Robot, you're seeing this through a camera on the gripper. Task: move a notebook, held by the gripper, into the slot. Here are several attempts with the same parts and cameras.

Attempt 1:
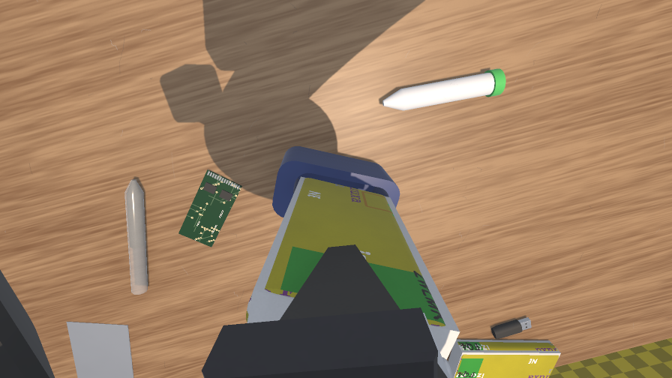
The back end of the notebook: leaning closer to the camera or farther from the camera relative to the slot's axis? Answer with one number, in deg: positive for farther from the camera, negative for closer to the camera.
-3
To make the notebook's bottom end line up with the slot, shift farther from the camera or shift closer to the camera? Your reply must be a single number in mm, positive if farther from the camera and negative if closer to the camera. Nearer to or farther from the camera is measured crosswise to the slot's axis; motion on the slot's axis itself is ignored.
0.1
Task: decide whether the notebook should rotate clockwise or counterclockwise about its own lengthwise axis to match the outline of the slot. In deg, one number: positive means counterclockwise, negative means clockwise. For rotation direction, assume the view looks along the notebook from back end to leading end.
0
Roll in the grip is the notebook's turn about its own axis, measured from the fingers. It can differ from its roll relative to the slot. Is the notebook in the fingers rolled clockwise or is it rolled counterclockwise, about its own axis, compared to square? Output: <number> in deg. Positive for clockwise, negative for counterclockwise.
20
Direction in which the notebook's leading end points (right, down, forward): [0.00, -0.32, 0.95]

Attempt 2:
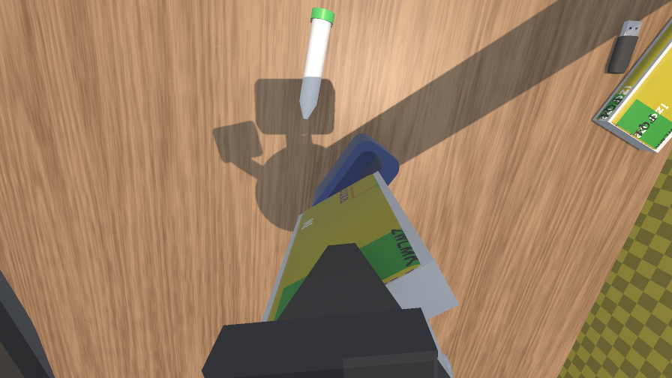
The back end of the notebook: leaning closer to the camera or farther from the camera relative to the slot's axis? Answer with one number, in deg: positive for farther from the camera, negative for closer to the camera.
-3
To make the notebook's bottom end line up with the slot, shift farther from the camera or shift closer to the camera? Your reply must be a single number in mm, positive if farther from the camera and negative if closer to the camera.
5.2
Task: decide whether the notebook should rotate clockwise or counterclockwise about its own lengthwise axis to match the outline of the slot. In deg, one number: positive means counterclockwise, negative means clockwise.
24
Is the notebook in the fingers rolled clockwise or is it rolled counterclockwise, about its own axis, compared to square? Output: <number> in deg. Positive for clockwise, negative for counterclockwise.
-24
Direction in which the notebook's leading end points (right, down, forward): [0.01, -0.27, 0.96]

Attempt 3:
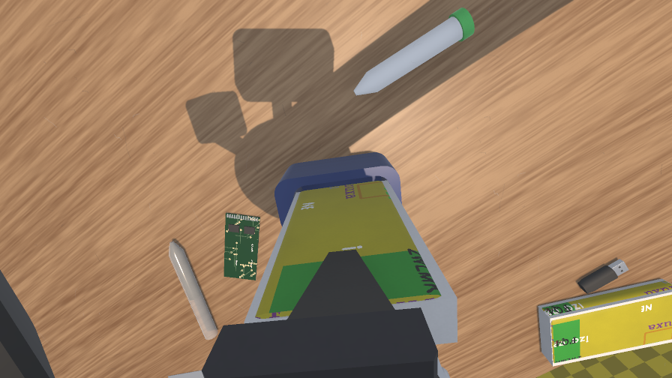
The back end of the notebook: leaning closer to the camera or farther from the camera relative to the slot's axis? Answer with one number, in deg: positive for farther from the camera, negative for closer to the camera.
0
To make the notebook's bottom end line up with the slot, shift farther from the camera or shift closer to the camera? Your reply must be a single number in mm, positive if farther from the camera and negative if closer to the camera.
0.0
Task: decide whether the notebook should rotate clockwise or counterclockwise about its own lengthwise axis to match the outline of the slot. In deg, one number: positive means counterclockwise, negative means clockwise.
0
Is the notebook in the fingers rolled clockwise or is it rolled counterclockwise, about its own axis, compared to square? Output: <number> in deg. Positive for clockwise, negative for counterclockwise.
-2
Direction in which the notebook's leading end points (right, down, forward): [0.00, -0.32, 0.95]

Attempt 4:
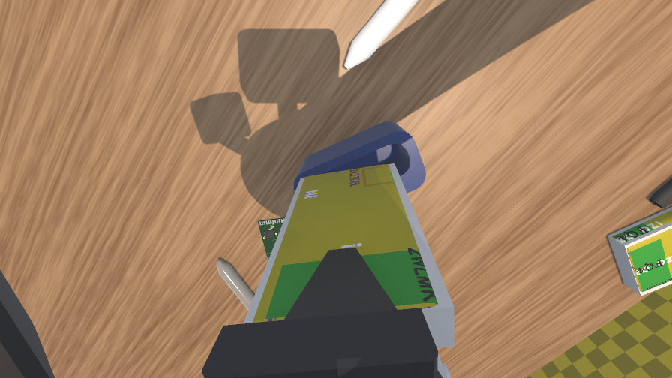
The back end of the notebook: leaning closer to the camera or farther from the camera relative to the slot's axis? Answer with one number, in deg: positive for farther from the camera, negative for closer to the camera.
4
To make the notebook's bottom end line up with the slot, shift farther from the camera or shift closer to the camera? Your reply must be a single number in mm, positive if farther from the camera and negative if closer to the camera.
-2.9
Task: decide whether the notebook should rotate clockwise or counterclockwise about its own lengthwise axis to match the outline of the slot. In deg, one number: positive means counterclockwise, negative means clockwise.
14
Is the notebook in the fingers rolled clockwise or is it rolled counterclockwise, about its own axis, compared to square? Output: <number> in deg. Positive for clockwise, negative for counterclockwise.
-4
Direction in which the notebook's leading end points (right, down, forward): [0.04, -0.42, 0.90]

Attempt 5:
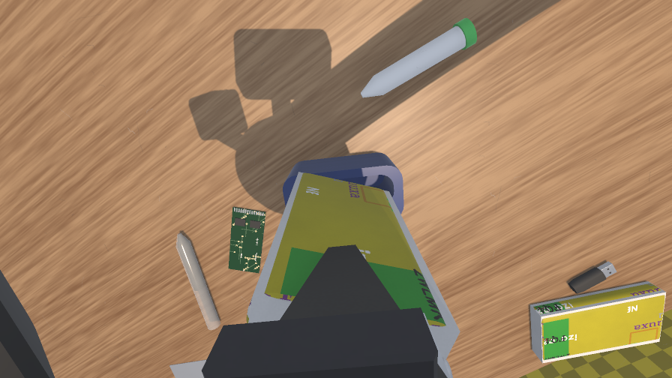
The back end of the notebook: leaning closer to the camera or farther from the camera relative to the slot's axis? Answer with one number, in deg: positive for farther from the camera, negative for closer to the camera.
2
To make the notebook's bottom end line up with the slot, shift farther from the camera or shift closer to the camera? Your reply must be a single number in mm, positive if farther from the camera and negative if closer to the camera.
5.5
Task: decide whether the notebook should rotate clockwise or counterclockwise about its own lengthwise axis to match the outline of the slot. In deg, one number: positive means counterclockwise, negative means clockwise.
19
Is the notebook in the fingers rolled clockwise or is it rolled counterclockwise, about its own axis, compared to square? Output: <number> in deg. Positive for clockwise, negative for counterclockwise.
19
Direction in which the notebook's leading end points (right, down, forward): [-0.01, -0.36, 0.93]
